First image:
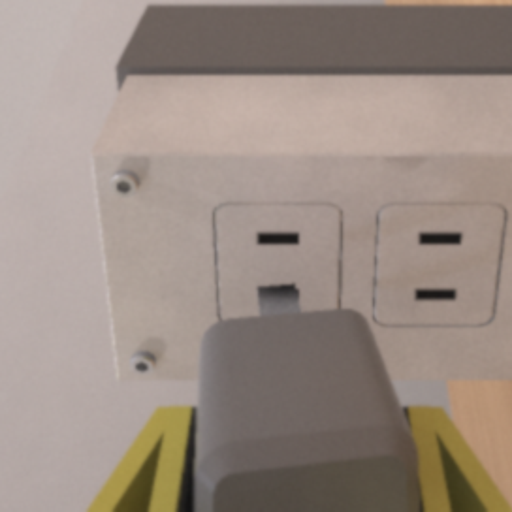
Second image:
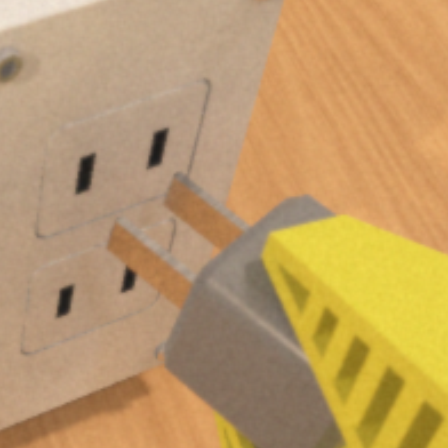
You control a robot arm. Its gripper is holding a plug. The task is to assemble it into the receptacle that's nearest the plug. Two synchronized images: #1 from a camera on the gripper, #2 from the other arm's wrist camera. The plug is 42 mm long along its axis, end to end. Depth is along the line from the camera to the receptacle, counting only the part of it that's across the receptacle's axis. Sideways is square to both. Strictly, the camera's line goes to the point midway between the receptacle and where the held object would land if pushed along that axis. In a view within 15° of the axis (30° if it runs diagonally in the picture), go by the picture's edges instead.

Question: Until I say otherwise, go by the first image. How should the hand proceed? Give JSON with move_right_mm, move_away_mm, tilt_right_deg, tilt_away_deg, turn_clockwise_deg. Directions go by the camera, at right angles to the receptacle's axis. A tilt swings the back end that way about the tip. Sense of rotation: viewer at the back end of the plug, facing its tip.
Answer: {"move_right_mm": -0.1, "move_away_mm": -2.9, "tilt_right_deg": -6, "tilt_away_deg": 18, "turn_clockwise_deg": 0}

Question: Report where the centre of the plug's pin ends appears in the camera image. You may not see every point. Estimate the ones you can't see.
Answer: [276, 325]

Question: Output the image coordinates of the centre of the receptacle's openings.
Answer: [278, 267]

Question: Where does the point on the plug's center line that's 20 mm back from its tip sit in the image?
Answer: [289, 410]

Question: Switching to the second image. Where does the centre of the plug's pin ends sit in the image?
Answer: [141, 208]

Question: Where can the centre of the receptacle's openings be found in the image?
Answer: [121, 161]

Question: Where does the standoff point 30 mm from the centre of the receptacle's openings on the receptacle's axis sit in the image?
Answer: [241, 297]

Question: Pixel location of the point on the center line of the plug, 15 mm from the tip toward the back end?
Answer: [222, 272]

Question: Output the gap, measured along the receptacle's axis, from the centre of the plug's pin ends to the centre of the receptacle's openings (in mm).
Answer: 9.8

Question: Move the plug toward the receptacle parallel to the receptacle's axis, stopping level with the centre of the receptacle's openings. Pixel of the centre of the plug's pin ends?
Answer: [105, 166]

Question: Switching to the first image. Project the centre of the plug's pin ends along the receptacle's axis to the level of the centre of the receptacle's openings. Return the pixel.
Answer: [278, 279]

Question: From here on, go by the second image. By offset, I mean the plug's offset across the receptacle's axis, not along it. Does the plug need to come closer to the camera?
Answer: No.

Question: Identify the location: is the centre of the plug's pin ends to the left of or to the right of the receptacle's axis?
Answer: left
